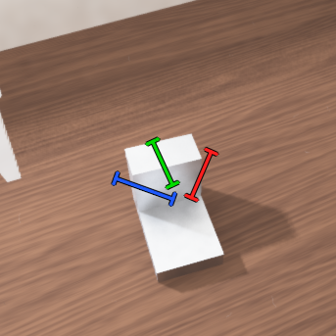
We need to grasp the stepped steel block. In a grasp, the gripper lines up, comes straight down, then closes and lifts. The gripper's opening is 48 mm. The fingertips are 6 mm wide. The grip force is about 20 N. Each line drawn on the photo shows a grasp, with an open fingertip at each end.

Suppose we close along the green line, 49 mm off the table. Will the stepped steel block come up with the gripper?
Yes
